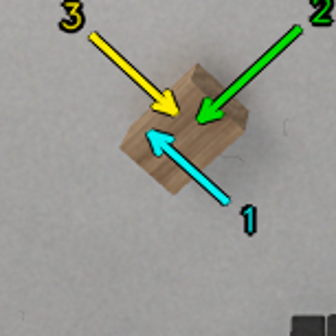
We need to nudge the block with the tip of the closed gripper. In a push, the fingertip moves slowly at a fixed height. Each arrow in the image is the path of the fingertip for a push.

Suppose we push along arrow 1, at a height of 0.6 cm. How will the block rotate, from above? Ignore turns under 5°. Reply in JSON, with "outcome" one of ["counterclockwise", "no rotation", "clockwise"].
{"outcome": "clockwise"}
